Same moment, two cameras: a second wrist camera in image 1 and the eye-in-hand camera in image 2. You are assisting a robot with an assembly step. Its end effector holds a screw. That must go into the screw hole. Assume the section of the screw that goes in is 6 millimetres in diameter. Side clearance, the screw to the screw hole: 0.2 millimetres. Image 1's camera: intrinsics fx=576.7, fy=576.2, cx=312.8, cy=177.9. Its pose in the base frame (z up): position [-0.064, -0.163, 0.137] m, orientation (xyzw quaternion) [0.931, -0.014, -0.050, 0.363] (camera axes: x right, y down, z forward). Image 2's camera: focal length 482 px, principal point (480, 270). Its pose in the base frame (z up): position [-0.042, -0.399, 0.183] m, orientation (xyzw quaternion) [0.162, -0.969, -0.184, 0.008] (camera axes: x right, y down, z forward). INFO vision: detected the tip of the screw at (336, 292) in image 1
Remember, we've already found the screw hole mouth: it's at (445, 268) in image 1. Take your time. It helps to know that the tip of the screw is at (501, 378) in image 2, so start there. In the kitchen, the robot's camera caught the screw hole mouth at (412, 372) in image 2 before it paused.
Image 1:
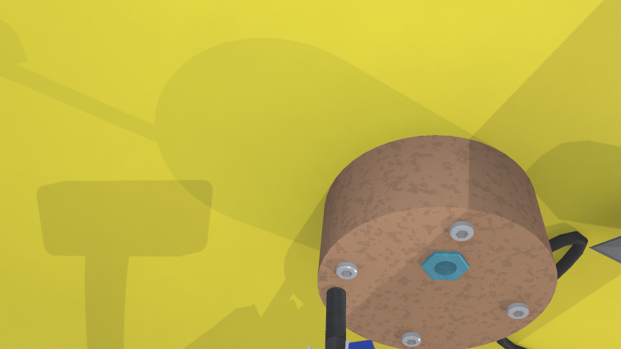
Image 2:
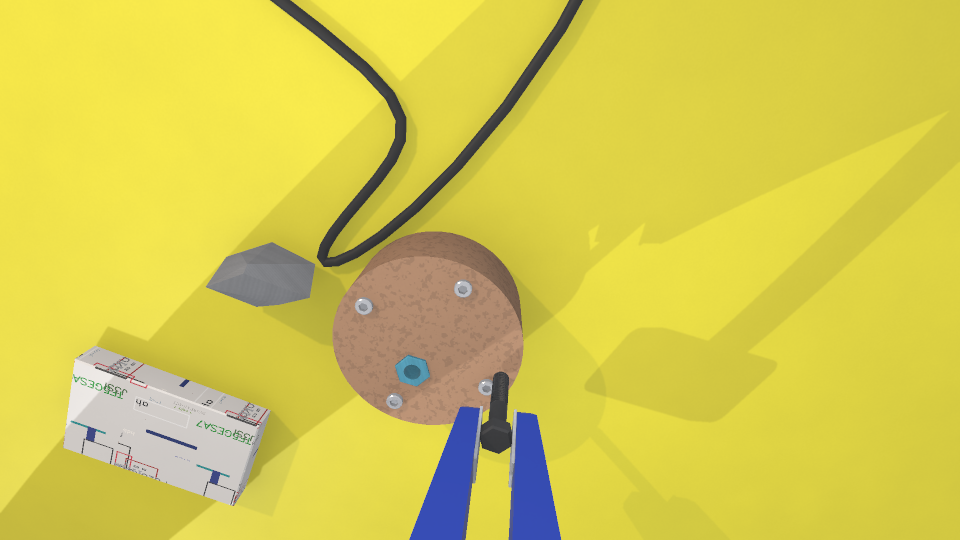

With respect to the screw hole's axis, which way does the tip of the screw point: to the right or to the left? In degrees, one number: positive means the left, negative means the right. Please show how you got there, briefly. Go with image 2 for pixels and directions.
Tip at (501, 378)
30 mm back along its center line: (496, 433)
If it were straight, that would be at (500, 434)
The difference has a component of 4.4 px to the left
At about 3.27 px/mm, that's 4.4 / 3.27 = 1.3 mm
Its back end leans asin(1.3 / 30) = 2° that way, so its tip points to the right
Answer: -2
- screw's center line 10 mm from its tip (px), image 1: (335, 321)
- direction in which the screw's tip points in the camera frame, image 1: [0.04, -0.66, 0.75]
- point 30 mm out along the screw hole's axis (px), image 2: (395, 425)
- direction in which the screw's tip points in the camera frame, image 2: [0.09, -0.36, 0.93]
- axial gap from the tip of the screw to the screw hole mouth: 2.1 mm
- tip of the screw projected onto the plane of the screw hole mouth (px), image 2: (501, 374)
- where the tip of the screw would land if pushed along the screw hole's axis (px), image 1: (336, 286)
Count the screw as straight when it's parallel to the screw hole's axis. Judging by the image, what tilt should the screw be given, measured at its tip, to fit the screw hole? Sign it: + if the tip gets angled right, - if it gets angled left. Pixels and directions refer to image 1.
2°
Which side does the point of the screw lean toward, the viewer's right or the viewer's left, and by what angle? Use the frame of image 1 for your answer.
The viewer's left, 2°
